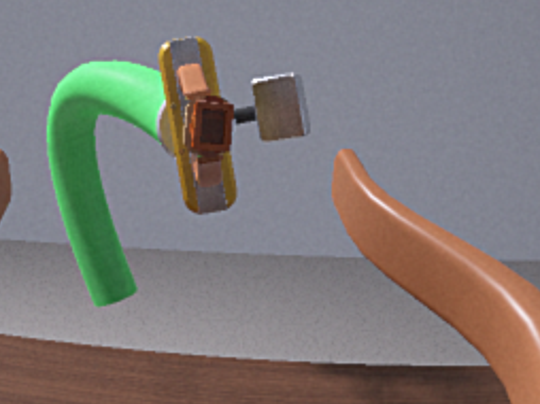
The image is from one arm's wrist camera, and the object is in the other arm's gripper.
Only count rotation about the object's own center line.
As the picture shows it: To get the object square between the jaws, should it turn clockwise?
No
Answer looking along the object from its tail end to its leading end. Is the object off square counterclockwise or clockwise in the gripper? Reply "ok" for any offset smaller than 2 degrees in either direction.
Counterclockwise
